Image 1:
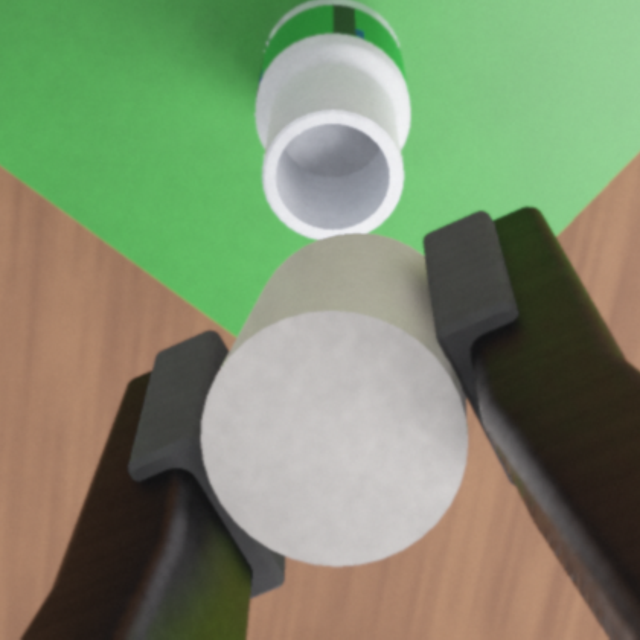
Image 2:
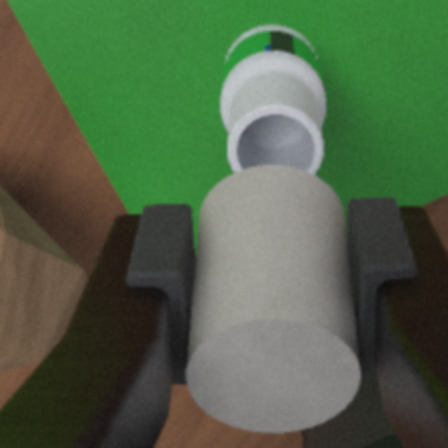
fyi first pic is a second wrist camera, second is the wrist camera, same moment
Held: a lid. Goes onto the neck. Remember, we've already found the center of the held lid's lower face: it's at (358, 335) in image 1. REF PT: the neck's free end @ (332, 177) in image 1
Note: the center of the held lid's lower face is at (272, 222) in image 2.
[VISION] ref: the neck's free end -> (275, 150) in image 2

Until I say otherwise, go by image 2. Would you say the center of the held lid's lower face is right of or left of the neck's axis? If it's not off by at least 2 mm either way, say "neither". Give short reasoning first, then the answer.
Leading end at (272, 222), neck at (275, 150)
Gap along the axis ≈ 32.0 mm
Pushed straight on, it lands at (268, 132)
Its miss has a component of 5.9 px left
Scale that way ≈ 6.24 px/mm
Offset = 5.9 / 6.24 = 0.9 mm
Answer: neither
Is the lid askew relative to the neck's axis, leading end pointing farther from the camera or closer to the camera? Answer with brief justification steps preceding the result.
If it were straight, the lid would be seen about 27° from end-on
It's seen about 39° from end-on
Its tail end leans 39 - 27 = 12° farther from the camera, so its leading end points closer to the camera
Answer: Closer
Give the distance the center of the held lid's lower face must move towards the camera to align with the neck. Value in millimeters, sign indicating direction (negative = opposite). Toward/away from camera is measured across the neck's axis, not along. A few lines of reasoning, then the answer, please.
Image 2: leading end at (272, 222), neck at (275, 150)
Image 1: leading end at (358, 335), neck at (332, 177)
Let g be the gap along the axis, d the offset away from image 2's camera, and s the offset to the right in image 2
s ≈ -0.9 mm
In image 2 it looks 9.2 mm out along the axis: 0.38 g + 0.92 d + 0.01 s = 9.2
In image 1 it looks 14.0 mm out along the axis: 0.37 g - 0.83 d + 0.42 s = 14.0
Solving: g = 31.8 mm, d = -3.1 mm
Answer: -3.1
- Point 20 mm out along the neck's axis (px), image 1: (332, 253)
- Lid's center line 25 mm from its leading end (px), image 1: (336, 431)
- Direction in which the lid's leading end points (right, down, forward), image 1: [0.05, -0.17, 0.98]
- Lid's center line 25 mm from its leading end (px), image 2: (273, 367)
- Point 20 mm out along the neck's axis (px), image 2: (278, 204)
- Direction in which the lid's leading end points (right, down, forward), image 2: [-0.02, -0.57, 0.82]
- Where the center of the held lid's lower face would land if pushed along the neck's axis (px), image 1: (353, 198)
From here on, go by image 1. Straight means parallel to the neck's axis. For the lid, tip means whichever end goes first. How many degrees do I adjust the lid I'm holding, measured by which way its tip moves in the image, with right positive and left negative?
-4°
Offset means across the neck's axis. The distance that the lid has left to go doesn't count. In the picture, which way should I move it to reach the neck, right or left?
left
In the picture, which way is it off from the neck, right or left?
right
